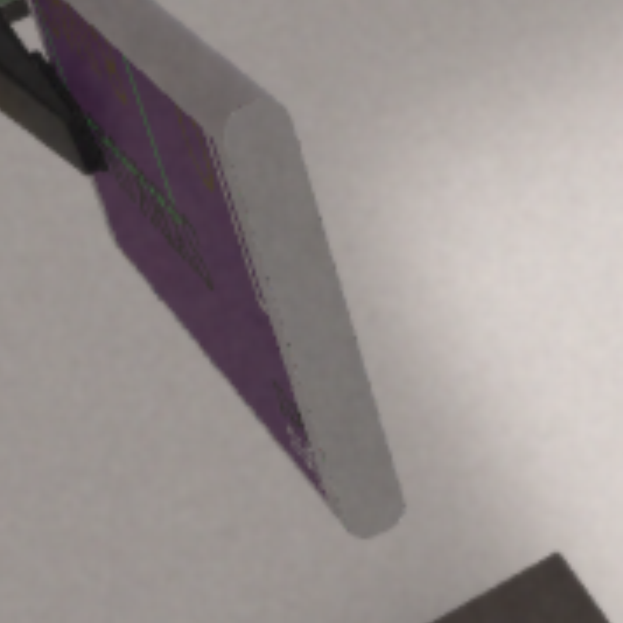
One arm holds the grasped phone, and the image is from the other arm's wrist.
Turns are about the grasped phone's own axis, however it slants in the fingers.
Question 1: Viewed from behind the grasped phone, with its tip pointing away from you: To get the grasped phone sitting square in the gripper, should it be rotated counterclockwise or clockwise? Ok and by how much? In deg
clockwise, 5.0°

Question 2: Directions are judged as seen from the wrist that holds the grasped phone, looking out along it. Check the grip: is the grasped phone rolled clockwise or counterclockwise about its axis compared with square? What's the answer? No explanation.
counterclockwise

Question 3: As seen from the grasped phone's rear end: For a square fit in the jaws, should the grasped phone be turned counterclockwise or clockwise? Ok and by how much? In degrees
clockwise, 5.0°

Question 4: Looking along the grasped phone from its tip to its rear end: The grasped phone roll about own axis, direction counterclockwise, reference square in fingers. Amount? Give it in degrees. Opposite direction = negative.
-5.0

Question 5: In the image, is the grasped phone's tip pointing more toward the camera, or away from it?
toward
